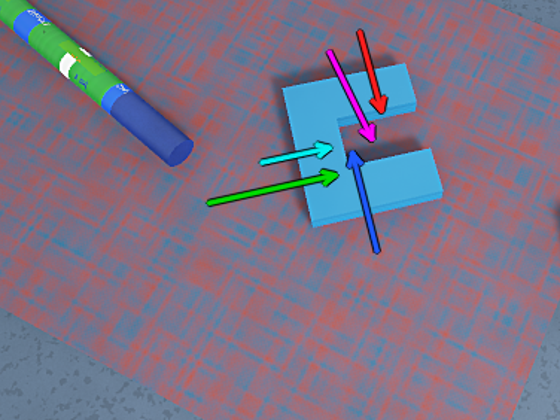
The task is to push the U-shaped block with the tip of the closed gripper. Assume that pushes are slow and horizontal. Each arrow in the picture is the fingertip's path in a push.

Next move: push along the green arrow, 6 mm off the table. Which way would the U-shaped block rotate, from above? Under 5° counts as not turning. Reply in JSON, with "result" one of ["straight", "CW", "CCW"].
{"result": "CCW"}
